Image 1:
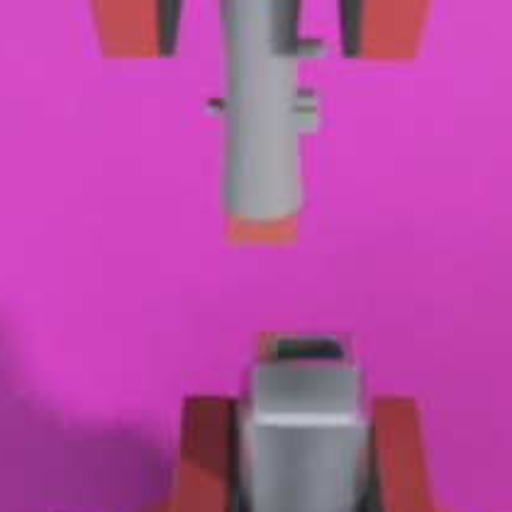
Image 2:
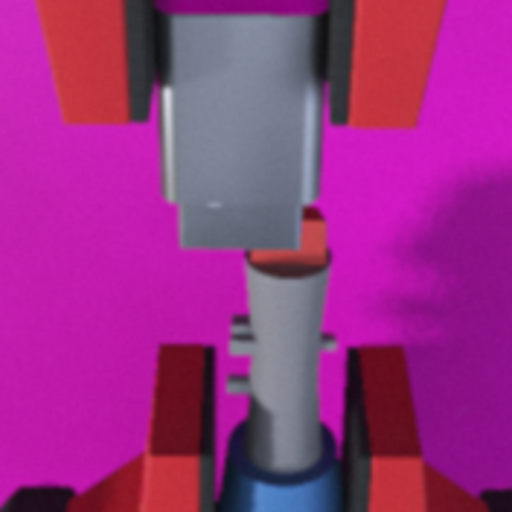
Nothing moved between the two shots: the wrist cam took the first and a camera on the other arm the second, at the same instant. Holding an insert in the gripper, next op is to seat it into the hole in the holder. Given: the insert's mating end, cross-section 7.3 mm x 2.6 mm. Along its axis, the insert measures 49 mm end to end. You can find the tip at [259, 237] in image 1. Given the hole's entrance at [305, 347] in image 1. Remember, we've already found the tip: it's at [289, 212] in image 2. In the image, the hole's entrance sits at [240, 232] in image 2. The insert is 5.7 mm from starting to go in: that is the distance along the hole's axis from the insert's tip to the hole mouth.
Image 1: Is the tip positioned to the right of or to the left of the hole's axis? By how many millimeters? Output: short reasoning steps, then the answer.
Tip at [259, 237], hole at [305, 347]
Gap along the axis ≈ 5.7 mm
Pushed straight in, it lands at [259, 279]
Its miss has a component of 46.0 px to the left
Scale that way ≈ 9.56 px/mm
Offset = 46.0 / 9.56 = 4.8 mm
So: 4.8 mm left
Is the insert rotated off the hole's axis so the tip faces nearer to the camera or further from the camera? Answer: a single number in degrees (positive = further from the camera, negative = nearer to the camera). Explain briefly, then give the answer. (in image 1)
Tip at [259, 237]
20 mm back along its center line: [259, 74]
If it were straight, that would be at [259, 74]
The difference has a component of 0.1 px nearer to the camera
At about 5.02 px/mm, that's 0.1 / 5.02 = 0.0 mm
Its back end leans asin(0.0 / 20) = 0° that way
So: 0
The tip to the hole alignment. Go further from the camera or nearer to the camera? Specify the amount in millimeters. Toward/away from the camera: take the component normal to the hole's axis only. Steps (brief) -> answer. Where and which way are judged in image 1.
Image 1: tip at [259, 237], hole at [305, 347]
Image 2: tip at [289, 212], hole at [240, 232]
Let g be the gap along the axis, d the offset away from image 1's camera, and s the offset to the right in image 1
s ≈ -4.8 mm
In image 1 it looks 11.1 mm out along the axis: 0.73 g + 0.68 d + 0.02 s = 11.1
In image 2 it looks -1.9 mm out along the axis: 0.79 g - 0.62 d + 0.01 s = -1.9
Solving: g = 5.7 mm, d = 10.3 mm
So: 10.3 mm nearer
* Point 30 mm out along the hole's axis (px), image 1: [311, 89]
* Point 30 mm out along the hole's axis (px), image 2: [239, 468]
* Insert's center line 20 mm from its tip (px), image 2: [285, 365]
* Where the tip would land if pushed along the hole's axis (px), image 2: [291, 164]
